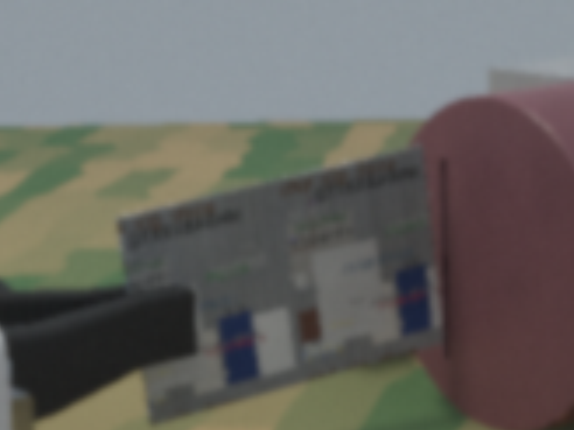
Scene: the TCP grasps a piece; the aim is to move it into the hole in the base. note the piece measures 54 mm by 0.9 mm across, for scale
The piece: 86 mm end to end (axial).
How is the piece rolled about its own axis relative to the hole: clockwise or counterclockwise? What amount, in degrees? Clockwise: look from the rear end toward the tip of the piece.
0°

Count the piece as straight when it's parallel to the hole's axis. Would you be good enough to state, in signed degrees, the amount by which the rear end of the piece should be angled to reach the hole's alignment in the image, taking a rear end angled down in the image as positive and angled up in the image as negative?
-4°

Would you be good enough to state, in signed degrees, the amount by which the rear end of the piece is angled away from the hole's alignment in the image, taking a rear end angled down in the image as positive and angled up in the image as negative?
+4°

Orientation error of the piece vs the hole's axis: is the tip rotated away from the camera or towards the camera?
towards

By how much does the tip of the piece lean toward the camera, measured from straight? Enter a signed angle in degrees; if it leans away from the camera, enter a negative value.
10°

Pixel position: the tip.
(433, 245)

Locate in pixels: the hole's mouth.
(444, 262)

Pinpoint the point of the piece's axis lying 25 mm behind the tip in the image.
(350, 267)

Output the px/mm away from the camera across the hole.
2.3

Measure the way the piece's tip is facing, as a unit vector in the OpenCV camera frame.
[0.88, -0.27, 0.38]

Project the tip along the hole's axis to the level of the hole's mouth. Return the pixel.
(443, 243)
